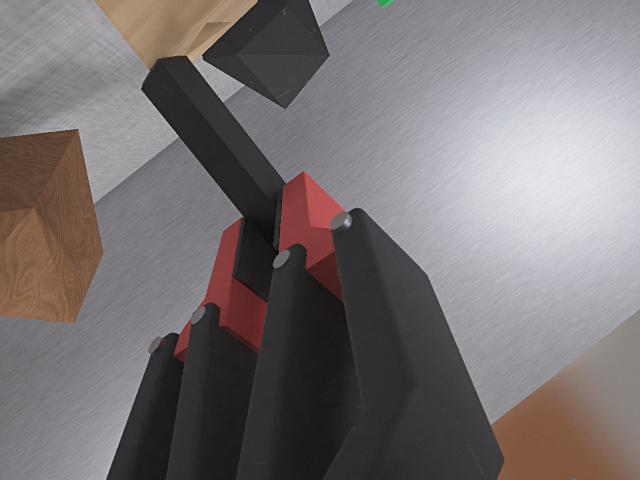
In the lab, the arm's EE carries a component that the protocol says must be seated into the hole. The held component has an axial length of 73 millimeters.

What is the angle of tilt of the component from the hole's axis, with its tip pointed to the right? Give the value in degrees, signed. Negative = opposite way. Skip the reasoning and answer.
0

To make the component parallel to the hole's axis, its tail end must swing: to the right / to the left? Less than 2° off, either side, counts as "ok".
ok

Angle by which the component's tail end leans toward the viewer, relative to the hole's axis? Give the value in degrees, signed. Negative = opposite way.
0

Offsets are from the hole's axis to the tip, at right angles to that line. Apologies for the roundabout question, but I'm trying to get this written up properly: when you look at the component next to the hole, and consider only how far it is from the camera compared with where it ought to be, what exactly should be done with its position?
Move it farther from the camera

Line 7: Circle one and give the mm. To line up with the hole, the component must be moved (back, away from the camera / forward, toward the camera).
Back, away from the camera, 10 mm
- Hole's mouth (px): x=206, y=34
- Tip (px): x=160, y=65
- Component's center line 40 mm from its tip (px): x=259, y=191
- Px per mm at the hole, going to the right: 3.7
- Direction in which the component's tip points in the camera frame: [-0.61, -0.78, -0.17]
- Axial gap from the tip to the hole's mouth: 1 mm
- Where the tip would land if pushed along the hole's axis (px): x=157, y=62
